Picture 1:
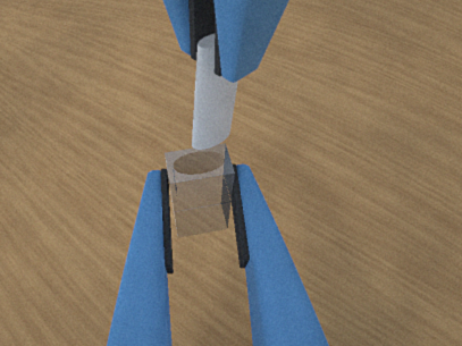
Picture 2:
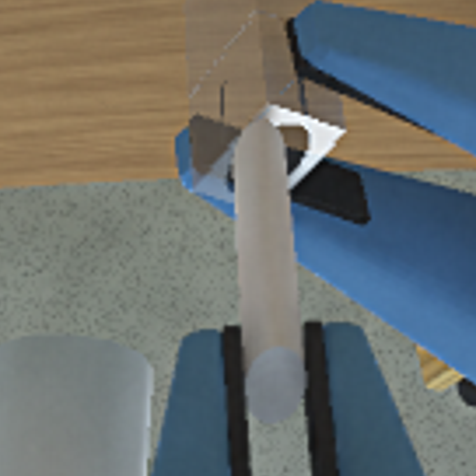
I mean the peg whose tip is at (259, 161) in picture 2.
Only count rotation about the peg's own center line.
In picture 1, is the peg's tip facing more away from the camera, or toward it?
Away
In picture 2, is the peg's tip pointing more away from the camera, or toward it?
Away
